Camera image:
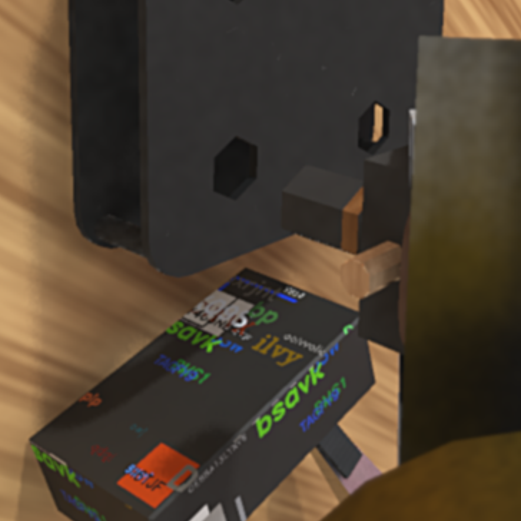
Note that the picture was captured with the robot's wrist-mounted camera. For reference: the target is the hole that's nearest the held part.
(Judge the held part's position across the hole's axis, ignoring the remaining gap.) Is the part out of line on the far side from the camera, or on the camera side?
On the camera side, 11.6 mm.
